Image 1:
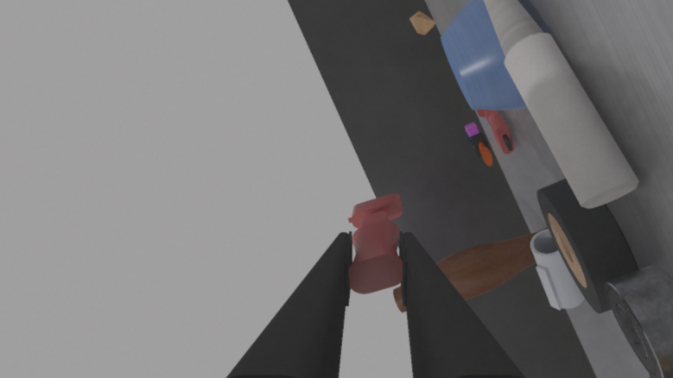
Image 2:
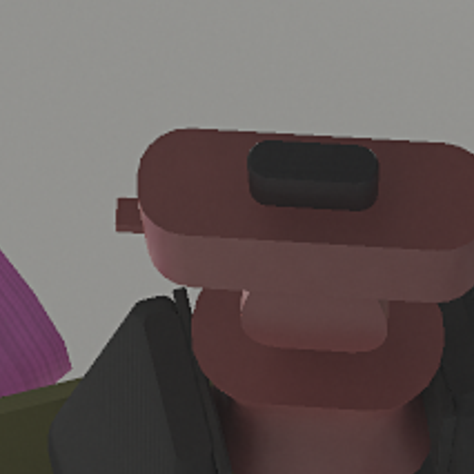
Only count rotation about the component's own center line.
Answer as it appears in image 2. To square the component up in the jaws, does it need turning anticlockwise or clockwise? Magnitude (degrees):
anticlockwise, 17.9°
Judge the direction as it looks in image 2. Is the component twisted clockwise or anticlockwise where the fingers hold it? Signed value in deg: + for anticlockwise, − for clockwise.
-17.9
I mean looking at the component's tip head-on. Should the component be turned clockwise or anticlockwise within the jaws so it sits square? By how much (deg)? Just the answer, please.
anticlockwise, 17.9°
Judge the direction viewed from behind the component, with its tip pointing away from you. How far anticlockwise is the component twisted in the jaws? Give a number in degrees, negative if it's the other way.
+17.9
